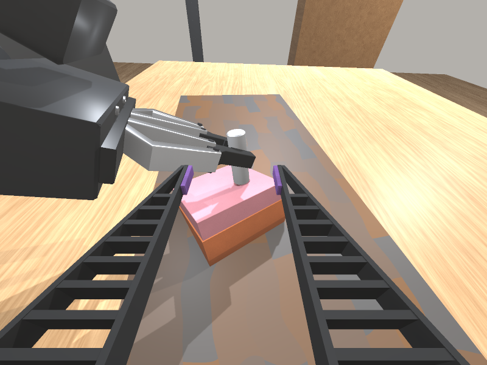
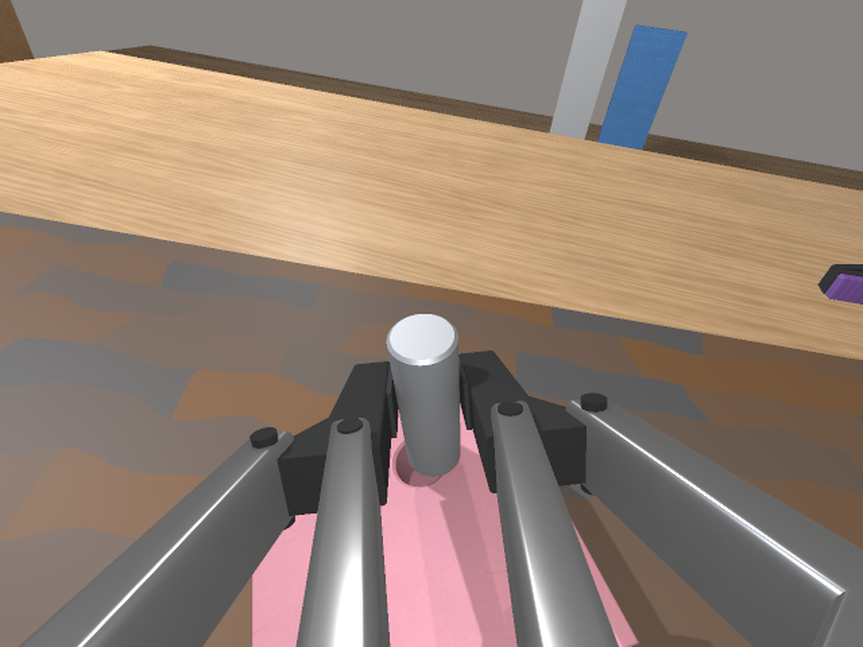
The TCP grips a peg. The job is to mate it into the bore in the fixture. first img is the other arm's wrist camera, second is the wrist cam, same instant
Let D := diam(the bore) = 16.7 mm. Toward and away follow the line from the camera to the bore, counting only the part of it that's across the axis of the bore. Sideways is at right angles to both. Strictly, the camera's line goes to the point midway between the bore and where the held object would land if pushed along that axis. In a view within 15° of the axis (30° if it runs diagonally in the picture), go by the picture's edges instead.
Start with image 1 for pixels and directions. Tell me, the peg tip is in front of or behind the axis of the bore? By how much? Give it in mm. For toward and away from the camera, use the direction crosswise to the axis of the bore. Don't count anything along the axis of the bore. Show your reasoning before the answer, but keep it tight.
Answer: Image 1: tip at (241, 180), bore at (241, 181)
Image 2: tip at (434, 453), bore at (420, 459)
Let g be the gap along the axis, d the offset away from image 1's camera, and s the offset to the right in image 1
s ≈ 0.3 mm
In image 1 it looks 1.2 mm out along the axis: 0.9 g + 0.44 d = 1.2
In image 2 it looks 4.4 mm across the axis (right is positive): -0.8 d + 0.6 s = 4.4
Solving: g = 3.9 mm, d = -5.3 mm
=> 5.3 mm in front
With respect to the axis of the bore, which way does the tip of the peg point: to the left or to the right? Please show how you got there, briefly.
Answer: Tip at (241, 180)
50 mm back along its center line: (235, 132)
If it were straight, that would be at (232, 130)
The difference has a component of 3.2 px to the right
At about 1.16 px/mm, that's 3.2 / 1.16 = 2.8 mm
Its tail end leans asin(2.8 / 50) = 3° that way, so its tip points to the left
=> left
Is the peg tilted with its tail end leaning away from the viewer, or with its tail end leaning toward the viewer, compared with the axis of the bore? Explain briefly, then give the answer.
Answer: If it were straight, the peg would be seen about 65° from end-on
It's seen about 55° from end-on
Its tail end leans 65 - 55 = 10° toward the viewer, so its tip points away from the viewer
=> toward
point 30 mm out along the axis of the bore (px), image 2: (391, 405)
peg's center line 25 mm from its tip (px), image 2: (428, 403)
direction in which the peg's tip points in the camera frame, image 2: [0.06, 0.72, 0.69]
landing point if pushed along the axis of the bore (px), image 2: (436, 459)
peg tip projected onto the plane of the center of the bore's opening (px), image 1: (242, 183)
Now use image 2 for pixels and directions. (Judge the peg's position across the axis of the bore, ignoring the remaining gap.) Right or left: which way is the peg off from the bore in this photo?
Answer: It's off to the right.
